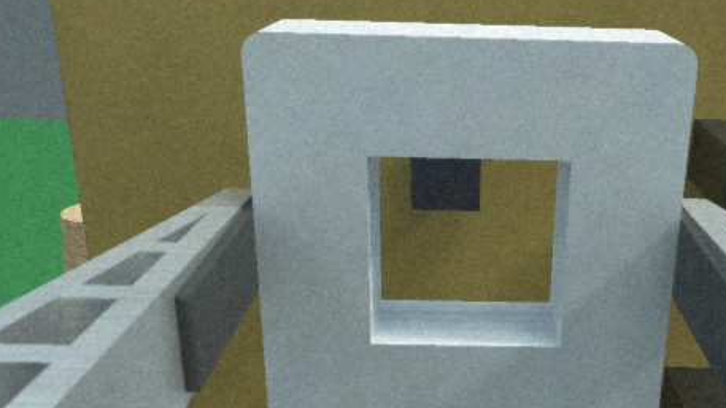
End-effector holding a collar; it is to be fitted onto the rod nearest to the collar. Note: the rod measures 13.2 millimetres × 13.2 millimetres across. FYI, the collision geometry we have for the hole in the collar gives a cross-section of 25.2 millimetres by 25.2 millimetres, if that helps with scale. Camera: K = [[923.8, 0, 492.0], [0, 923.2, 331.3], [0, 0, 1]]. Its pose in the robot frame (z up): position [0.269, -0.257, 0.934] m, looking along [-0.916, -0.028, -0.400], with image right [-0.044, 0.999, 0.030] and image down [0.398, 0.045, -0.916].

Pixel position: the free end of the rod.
(445, 176)
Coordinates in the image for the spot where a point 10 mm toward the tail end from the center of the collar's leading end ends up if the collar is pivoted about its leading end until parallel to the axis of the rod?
(467, 241)
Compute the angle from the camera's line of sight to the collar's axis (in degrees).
17
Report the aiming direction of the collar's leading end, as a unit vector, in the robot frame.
[-1.00, -0.07, 0.00]
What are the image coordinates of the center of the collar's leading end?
(467, 220)
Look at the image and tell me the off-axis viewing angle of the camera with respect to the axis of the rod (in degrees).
14
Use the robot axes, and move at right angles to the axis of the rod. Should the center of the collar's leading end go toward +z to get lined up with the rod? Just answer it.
no
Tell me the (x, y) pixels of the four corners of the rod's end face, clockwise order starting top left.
(410, 141), (481, 142), (479, 211), (411, 209)
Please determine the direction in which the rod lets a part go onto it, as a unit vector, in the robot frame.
[-1.00, -0.07, 0.00]
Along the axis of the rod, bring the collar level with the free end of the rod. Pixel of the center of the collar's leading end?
(467, 152)
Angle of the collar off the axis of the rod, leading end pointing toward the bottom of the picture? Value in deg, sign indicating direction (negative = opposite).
0
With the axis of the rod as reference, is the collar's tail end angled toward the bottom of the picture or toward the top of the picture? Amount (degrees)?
0°
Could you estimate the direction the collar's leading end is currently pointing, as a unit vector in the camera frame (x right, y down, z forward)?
[-0.03, -0.40, 0.92]
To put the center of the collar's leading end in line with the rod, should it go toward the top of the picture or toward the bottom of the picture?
down
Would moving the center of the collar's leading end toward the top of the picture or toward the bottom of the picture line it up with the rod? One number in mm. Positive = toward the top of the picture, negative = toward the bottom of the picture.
-4.7
